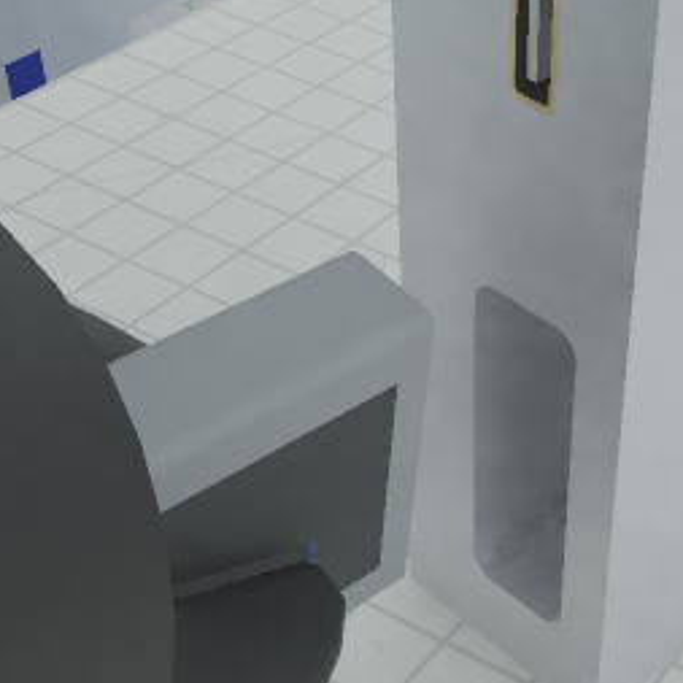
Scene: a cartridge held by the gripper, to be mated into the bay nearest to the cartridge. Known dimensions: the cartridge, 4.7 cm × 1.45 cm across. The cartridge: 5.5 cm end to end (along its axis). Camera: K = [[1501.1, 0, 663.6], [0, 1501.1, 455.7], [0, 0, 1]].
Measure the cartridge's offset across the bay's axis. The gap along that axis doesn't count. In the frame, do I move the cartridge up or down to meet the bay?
down
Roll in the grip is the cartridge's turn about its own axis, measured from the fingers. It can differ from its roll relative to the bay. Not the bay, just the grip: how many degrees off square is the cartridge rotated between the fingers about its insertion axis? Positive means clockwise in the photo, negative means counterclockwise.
-19°
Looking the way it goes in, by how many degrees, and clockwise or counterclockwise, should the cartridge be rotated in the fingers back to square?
It should be rotated 19° clockwise back to square.
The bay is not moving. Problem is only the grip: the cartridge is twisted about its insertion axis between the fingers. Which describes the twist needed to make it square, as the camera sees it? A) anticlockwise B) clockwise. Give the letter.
B
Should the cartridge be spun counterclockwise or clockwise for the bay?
Counterclockwise
